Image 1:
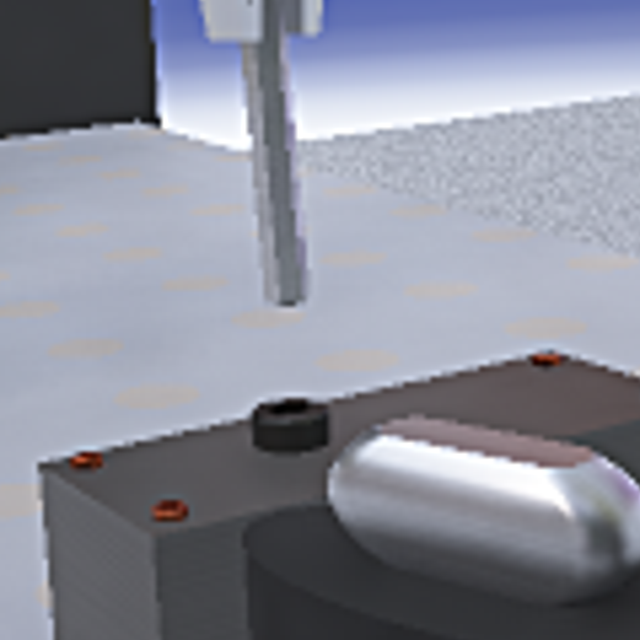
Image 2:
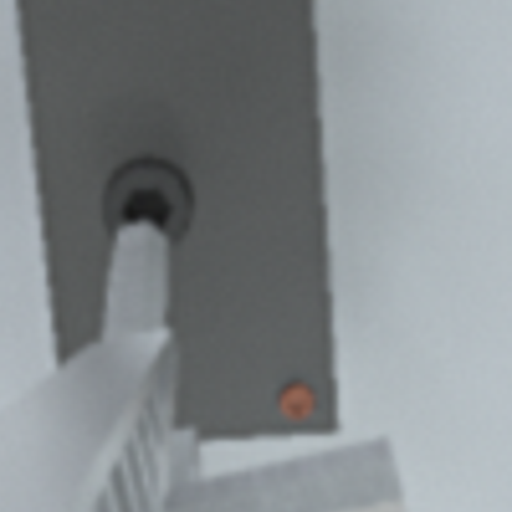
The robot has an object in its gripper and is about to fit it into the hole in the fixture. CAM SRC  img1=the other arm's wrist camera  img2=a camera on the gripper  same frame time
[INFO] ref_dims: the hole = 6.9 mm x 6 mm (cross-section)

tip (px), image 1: (288,301)
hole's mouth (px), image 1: (289,409)
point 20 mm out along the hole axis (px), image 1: (282,277)
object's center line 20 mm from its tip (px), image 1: (275,167)
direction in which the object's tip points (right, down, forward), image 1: [0.13, 0.95, 0.29]
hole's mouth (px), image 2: (146,211)
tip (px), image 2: (140,245)
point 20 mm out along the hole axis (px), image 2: (135,259)
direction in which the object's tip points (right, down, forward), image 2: [-0.04, -0.34, 0.94]
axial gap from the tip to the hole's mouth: 16.4 mm
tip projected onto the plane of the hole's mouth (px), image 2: (149,206)
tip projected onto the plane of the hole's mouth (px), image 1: (294,409)

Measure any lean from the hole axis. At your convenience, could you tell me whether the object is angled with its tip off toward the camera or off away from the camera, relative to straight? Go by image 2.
Toward

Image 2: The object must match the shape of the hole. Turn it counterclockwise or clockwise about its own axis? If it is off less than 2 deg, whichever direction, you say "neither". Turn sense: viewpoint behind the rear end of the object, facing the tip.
clockwise

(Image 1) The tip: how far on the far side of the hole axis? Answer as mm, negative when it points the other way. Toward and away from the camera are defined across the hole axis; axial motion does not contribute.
-0.1

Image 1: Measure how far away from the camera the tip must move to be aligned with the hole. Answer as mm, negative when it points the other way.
+0.1
